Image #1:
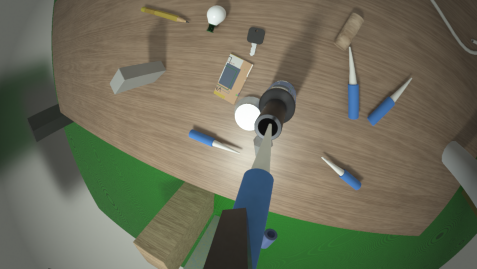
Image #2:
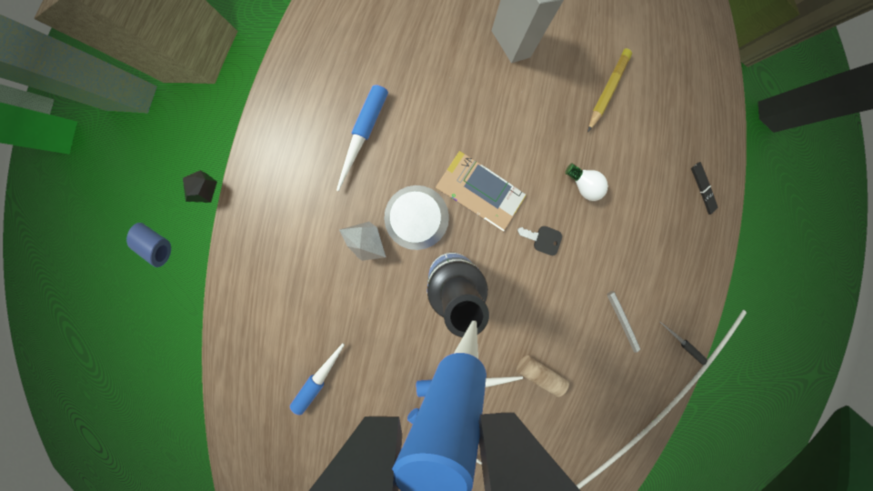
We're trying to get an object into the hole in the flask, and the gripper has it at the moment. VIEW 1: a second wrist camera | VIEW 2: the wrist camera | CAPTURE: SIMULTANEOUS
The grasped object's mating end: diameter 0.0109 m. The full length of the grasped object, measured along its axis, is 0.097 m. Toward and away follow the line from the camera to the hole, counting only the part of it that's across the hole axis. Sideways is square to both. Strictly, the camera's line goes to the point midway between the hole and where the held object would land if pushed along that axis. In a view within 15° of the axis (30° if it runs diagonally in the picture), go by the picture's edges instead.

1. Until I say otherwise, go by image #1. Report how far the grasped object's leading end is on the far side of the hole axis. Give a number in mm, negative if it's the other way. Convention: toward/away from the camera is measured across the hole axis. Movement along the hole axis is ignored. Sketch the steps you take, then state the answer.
Image #1: tip at (270, 124), hole at (267, 127)
Image #2: tip at (474, 323), hole at (466, 316)
Let g be the gap along the axis, d the offset away from image #1's camera, and s the offset to the right in image #1
s ≈ 0.9 mm
In image #1 it looks -2.6 mm out along the axis: 0.41 g + 0.91 d - 0.01 s = -2.6
In image #2 it looks 3.9 mm out along the axis: 0.3 g - 0.67 d + 0.68 s = 3.9
Solving: g = 2.3 mm, d = -3.9 mm
Answer: -3.9
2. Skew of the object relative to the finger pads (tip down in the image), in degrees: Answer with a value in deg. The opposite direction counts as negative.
-11
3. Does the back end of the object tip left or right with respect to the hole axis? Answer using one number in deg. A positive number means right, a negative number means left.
6
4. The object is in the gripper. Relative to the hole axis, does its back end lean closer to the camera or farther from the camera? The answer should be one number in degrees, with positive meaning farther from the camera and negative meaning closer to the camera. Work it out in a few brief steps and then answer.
If it were straight, the object would be seen about 23° from end-on
It's seen about 33° from end-on
Its back end leans 33 - 23 = 10° farther from the camera, so its tip points closer to the camera
Answer: 10
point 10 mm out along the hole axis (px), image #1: (265, 133)
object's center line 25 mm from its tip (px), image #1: (265, 147)
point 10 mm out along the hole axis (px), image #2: (469, 323)
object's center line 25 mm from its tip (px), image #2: (469, 344)
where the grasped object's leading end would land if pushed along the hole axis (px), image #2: (473, 321)
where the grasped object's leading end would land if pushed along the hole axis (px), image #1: (270, 123)
